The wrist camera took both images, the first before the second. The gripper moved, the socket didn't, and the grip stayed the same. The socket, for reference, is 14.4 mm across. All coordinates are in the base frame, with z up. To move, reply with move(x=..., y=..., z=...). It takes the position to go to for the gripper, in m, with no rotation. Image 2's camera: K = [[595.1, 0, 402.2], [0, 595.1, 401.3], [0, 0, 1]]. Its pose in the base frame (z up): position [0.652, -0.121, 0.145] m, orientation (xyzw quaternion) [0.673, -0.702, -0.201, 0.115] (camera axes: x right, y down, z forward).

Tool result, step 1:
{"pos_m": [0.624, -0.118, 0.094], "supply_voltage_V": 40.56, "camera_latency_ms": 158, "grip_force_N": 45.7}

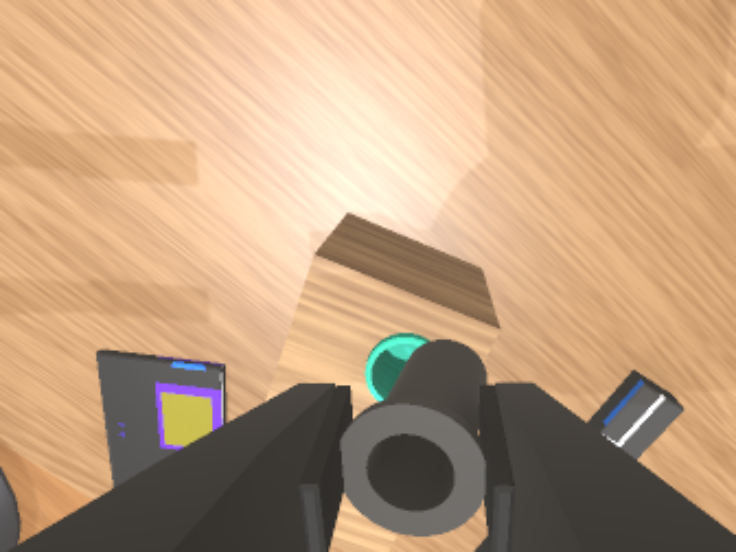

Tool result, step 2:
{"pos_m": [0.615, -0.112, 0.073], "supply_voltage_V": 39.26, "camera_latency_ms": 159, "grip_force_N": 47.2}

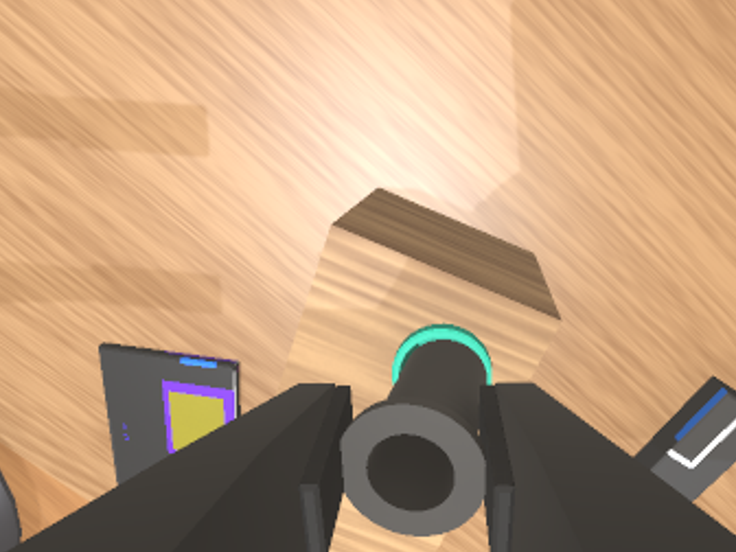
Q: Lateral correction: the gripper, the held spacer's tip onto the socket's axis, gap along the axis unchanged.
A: move(x=0.614, y=-0.111, z=0.073)
